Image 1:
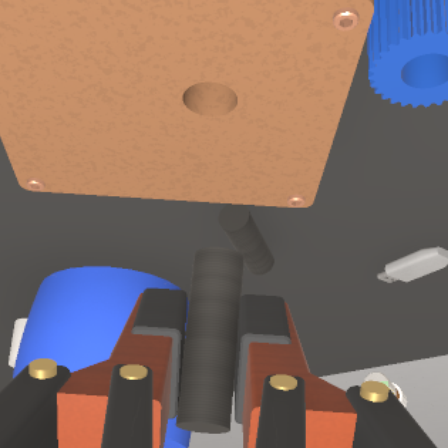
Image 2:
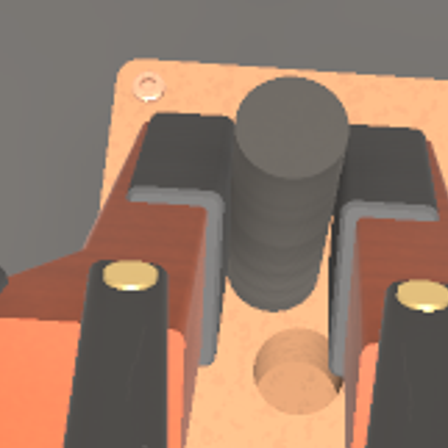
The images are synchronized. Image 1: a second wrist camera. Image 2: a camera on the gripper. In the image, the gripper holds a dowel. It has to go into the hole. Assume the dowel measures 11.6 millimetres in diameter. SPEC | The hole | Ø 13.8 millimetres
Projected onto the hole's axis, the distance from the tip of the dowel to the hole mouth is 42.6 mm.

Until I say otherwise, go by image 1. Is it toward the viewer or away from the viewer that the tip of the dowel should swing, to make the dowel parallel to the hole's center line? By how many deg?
2° away
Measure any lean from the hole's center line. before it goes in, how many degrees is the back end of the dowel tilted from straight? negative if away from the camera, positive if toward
-2°
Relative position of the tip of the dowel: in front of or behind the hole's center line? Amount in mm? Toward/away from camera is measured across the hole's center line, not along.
1.0 mm behind
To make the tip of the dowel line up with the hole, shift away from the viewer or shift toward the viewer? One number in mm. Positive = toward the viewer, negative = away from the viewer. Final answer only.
1.0
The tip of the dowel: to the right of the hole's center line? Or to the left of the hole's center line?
right
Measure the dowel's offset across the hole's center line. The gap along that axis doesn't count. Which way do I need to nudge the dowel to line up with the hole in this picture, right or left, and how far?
Left, 4.6 mm
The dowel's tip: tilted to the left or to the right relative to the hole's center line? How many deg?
2° right
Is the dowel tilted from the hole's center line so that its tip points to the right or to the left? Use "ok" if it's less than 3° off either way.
ok
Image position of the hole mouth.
(210, 99)
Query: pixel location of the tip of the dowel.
(219, 257)
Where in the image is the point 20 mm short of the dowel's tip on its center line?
(211, 340)
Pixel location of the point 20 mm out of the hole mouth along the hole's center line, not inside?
(205, 169)
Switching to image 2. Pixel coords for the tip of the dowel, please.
(272, 268)
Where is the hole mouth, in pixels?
(298, 371)
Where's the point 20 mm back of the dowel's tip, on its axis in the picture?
(281, 204)
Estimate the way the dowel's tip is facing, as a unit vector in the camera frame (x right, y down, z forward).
[-0.04, 0.42, 0.90]
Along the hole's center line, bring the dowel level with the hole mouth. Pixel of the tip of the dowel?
(269, 362)
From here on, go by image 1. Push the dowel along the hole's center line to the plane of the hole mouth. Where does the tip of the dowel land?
(228, 103)
